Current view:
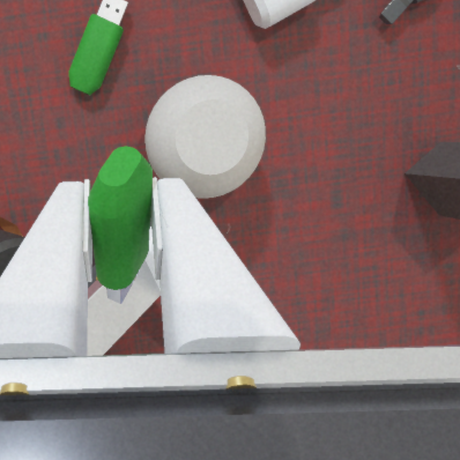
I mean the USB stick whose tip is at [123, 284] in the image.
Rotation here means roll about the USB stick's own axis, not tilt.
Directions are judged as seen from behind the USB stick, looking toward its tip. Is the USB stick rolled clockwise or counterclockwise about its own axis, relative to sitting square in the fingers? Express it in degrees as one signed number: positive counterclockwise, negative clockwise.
-28

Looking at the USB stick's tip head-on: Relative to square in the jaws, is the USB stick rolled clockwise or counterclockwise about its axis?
counterclockwise

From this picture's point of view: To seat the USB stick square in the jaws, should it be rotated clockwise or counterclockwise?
counterclockwise
